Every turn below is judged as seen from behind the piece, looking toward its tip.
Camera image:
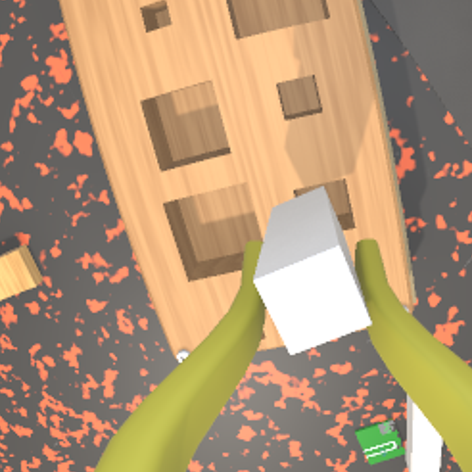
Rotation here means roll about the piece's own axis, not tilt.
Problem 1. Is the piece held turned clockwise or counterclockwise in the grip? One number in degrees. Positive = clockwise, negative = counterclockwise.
-23

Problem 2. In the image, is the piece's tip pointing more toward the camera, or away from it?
away

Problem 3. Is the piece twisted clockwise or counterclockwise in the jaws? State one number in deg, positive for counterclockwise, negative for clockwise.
+23
